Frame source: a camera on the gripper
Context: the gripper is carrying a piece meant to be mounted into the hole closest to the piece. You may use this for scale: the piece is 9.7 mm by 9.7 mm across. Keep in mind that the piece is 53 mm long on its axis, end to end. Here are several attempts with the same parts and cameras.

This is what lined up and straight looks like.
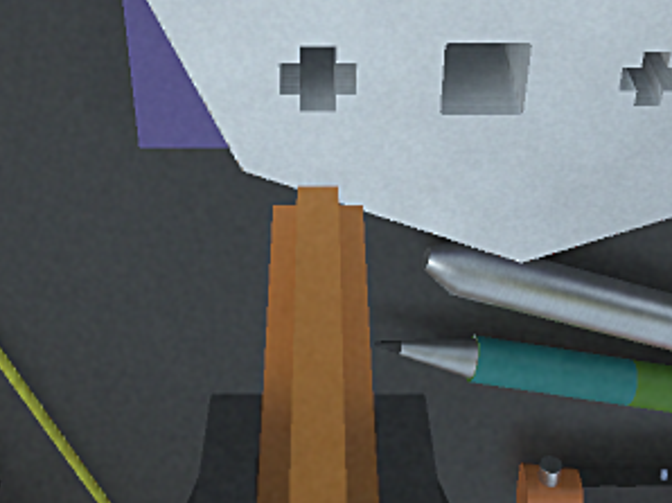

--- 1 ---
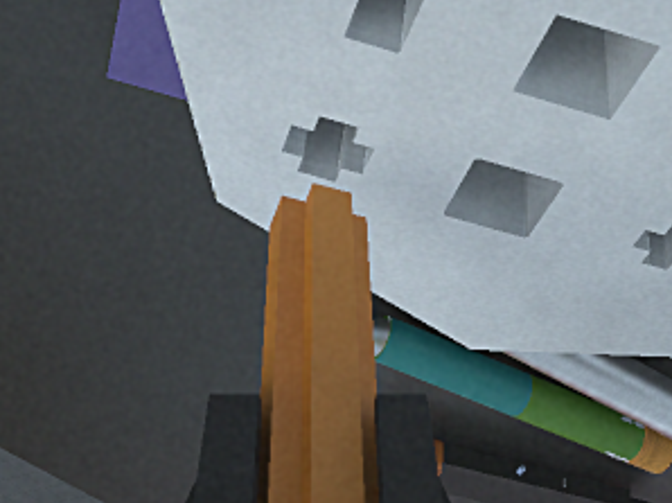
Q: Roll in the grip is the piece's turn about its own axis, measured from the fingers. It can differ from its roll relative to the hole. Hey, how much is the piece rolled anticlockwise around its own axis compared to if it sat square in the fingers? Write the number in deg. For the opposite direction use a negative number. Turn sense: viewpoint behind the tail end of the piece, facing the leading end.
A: -18

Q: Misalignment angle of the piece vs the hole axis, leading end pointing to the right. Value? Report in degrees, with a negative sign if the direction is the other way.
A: -6

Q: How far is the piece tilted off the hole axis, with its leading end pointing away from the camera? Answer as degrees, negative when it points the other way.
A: 13

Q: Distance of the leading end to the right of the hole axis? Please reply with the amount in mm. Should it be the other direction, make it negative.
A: 0.3

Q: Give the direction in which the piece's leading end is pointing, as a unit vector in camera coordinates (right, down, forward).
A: [0.00, -0.58, 0.82]

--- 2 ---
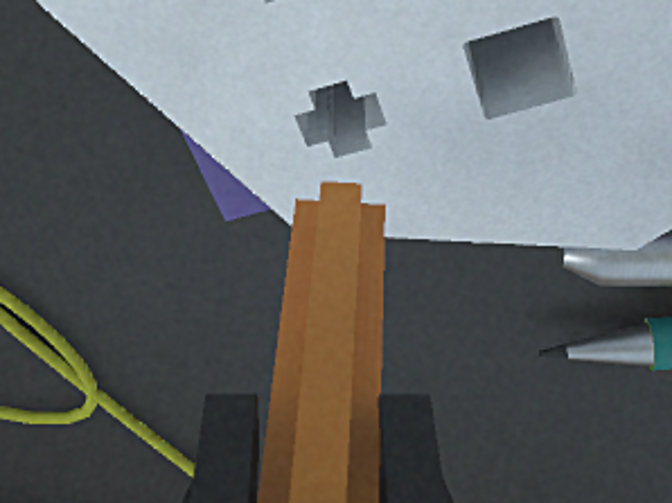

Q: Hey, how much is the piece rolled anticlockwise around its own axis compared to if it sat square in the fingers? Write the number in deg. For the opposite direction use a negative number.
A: -2

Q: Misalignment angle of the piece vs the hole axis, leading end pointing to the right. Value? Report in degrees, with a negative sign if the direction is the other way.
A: 4

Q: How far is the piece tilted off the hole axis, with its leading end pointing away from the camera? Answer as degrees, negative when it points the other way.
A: -1

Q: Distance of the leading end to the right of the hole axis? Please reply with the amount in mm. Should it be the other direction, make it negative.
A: -0.4

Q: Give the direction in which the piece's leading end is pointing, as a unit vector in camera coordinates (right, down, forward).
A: [0.06, -0.60, 0.80]

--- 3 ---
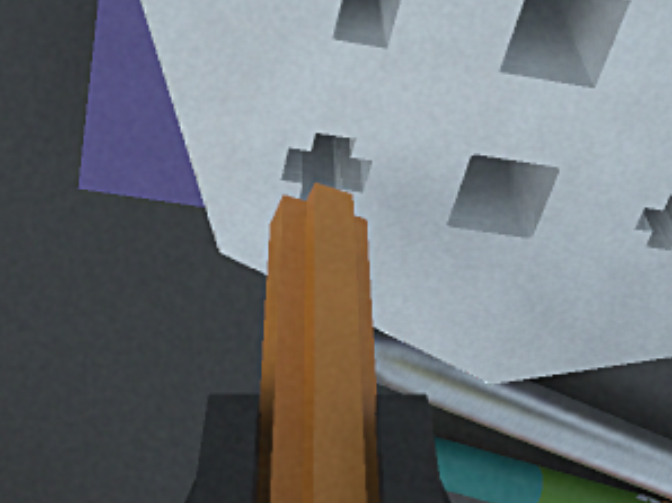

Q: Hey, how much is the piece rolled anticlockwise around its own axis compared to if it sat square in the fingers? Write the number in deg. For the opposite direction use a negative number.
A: -20

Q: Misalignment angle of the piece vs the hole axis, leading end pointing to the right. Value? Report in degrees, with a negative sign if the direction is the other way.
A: 2

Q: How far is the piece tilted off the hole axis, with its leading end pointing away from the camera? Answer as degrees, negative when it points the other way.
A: 0

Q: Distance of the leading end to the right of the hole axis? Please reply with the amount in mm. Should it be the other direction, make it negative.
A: -1.3

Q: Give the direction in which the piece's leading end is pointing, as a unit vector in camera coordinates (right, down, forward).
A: [0.00, -0.58, 0.82]

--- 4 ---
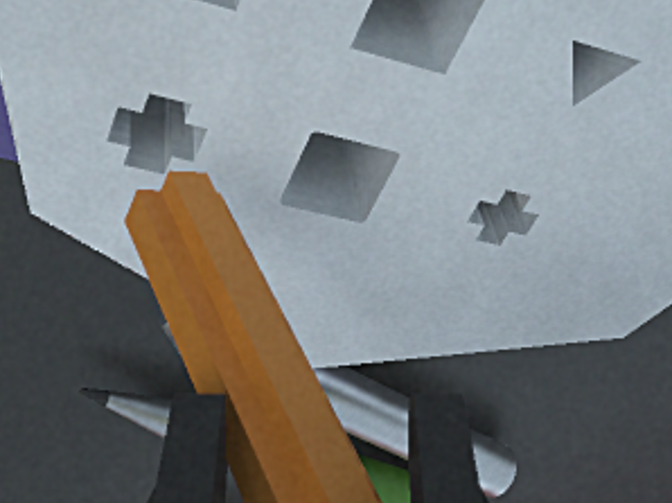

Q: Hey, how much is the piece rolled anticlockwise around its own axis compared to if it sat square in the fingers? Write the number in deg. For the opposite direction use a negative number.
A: -25

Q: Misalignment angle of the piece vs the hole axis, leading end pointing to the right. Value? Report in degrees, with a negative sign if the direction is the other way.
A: -17

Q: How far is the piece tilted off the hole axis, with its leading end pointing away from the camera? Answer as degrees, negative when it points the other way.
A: -5

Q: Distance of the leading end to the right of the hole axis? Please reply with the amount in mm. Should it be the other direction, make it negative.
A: 1.6

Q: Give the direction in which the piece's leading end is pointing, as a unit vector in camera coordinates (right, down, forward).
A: [-0.40, -0.64, 0.65]

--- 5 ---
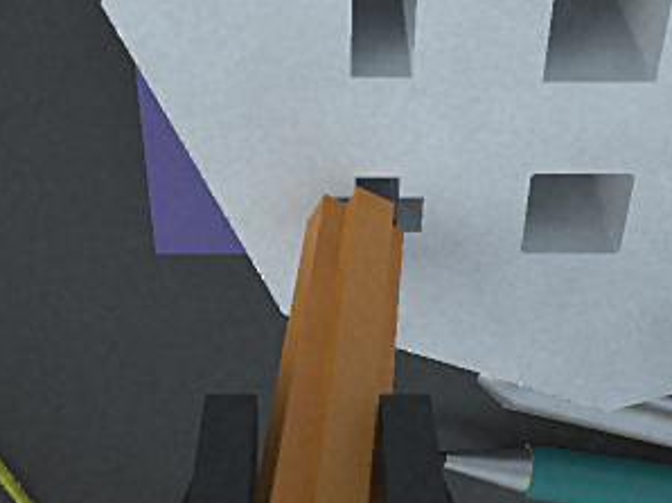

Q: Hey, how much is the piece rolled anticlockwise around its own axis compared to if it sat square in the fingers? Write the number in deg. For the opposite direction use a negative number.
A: -26

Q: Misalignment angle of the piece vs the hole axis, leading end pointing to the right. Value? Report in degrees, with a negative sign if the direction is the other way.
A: 6

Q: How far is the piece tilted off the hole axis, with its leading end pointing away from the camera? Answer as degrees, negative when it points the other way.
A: 1

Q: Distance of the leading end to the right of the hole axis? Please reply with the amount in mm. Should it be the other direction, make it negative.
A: -2.3

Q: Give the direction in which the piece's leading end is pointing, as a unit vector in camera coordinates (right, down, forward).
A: [0.11, -0.56, 0.82]

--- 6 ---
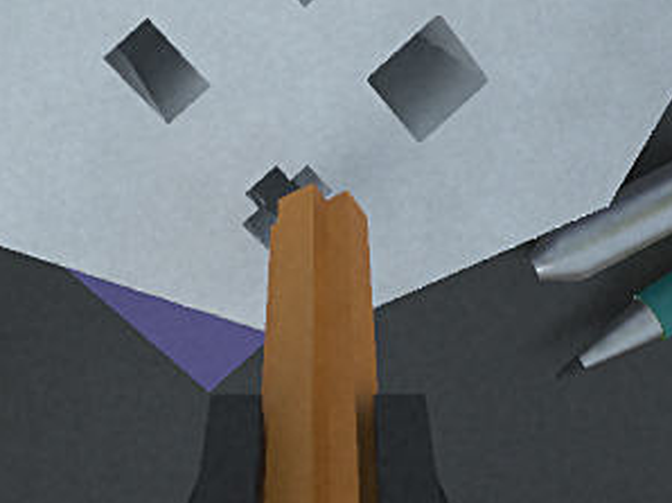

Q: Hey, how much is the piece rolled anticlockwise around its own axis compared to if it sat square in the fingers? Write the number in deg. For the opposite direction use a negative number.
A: 31

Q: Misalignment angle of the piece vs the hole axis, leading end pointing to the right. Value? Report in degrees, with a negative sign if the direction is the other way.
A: 18

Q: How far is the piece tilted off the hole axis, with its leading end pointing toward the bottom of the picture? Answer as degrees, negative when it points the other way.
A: -13

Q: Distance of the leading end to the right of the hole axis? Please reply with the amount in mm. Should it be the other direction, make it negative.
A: 1.4

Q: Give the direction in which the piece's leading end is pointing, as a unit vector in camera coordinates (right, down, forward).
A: [0.00, -0.58, 0.82]

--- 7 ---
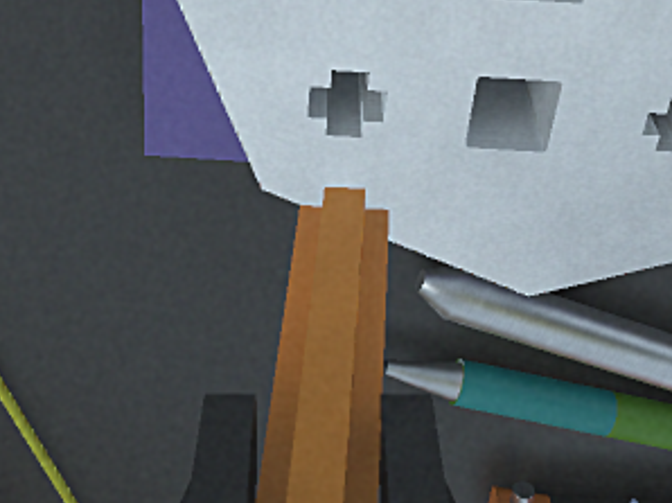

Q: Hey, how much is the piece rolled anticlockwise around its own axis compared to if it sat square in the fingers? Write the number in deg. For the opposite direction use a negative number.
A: 0

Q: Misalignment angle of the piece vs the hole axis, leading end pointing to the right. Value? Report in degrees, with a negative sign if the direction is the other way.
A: 4

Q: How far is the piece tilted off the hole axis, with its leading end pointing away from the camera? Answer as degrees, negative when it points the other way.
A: 1

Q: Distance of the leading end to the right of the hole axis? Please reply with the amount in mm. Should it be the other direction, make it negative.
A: -0.8

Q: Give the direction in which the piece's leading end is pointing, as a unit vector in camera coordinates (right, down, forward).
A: [0.08, -0.57, 0.82]
